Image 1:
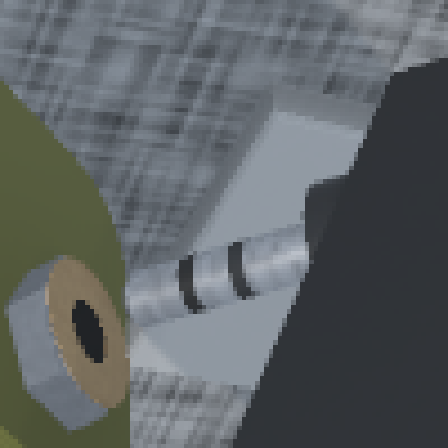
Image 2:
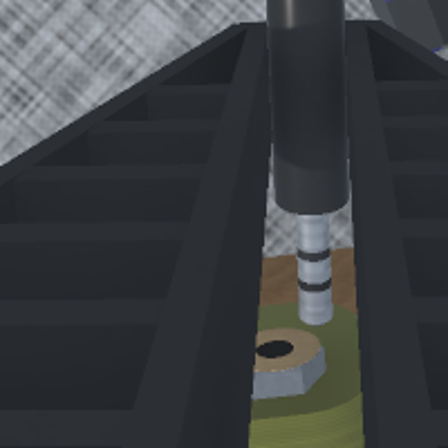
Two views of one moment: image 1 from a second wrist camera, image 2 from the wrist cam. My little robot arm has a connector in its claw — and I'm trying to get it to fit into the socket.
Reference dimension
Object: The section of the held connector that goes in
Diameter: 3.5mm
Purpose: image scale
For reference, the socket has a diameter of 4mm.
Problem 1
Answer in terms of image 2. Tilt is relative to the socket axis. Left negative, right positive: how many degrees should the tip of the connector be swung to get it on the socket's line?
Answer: 4°
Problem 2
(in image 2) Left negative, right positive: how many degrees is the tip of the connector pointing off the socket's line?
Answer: -4°
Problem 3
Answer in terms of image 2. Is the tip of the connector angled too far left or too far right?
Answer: Too far left
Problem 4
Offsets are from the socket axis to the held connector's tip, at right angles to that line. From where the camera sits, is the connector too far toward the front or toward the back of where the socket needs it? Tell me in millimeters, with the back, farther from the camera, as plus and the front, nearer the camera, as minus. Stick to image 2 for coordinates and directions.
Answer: +5.0 mm
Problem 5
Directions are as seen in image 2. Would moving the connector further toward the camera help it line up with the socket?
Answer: Yes
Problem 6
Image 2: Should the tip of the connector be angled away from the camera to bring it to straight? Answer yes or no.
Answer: no
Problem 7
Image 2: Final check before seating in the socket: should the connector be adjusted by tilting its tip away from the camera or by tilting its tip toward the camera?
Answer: It should be adjusted by tilting its tip 8° toward the camera.
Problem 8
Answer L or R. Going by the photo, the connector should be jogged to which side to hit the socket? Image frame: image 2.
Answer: L
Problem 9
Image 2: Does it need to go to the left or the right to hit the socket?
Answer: left
